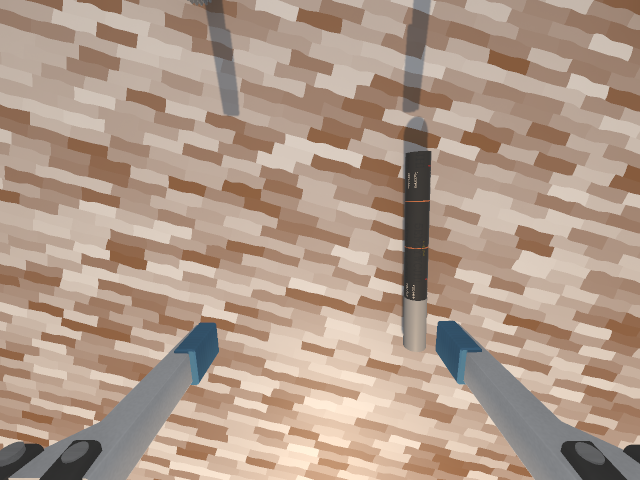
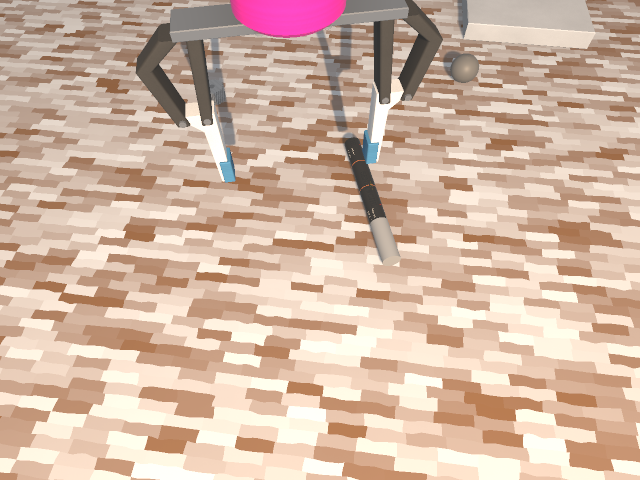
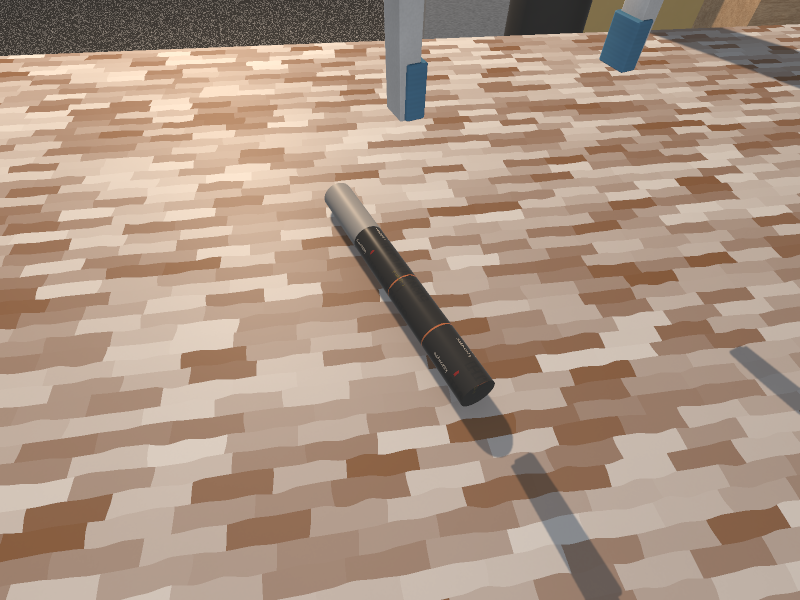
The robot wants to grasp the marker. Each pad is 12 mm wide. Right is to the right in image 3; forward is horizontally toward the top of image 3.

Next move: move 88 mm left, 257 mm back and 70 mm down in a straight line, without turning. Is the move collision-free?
No
